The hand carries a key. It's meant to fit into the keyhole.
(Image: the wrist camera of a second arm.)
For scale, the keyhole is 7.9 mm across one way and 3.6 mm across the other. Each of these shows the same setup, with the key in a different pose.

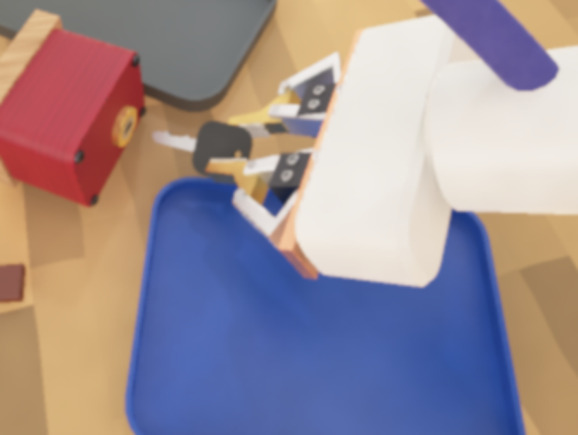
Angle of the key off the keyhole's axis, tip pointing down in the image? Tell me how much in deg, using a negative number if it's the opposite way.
5
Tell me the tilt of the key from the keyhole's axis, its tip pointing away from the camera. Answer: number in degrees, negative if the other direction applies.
9

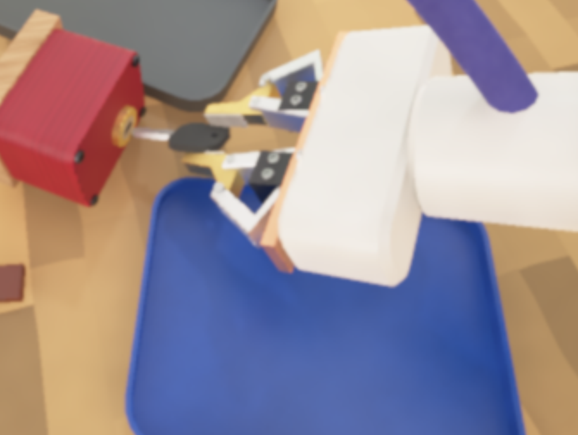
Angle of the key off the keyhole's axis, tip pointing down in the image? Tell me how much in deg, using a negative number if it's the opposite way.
12
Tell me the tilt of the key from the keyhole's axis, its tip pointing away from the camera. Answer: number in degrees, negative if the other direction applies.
12

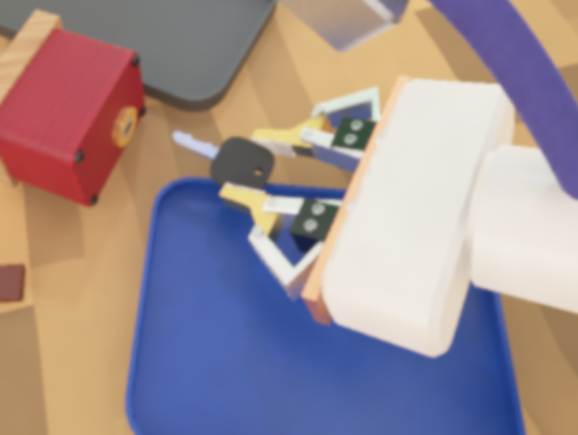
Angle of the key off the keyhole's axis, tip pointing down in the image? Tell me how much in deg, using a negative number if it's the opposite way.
-5
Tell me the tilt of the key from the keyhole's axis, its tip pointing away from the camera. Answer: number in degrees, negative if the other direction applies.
2

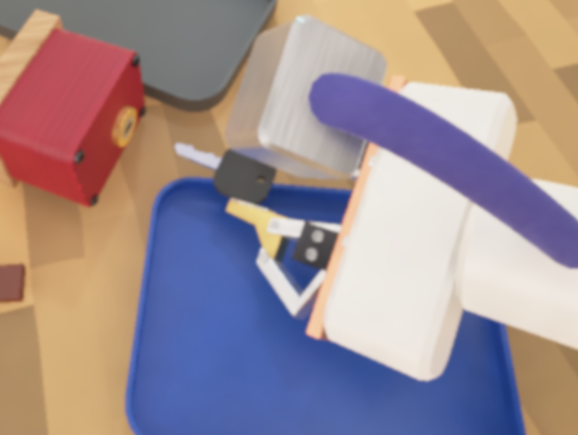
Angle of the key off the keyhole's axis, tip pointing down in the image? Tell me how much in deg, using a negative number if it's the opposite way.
-3
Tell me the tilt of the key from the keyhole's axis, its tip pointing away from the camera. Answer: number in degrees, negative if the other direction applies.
0

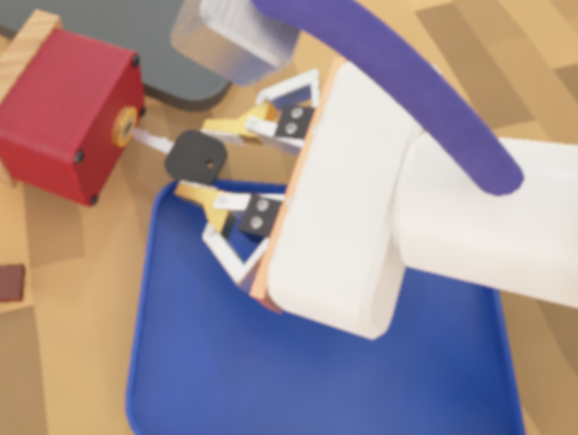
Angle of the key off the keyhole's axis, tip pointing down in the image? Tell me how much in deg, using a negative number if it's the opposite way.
-4
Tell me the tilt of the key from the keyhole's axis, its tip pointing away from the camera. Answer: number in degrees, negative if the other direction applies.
7

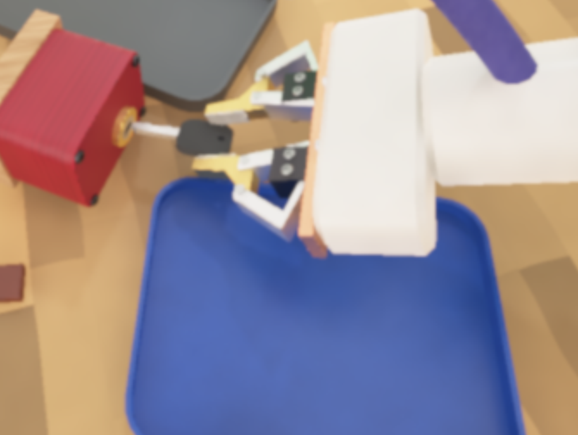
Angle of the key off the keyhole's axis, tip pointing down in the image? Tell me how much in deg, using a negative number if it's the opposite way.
9
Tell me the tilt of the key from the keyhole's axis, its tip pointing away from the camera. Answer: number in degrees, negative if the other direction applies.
-6

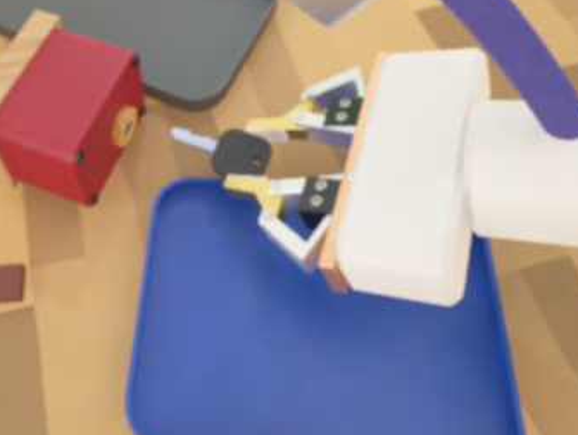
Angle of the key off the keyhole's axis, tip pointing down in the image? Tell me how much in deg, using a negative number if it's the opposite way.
-1
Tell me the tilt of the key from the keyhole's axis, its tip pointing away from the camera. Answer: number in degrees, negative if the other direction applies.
-2
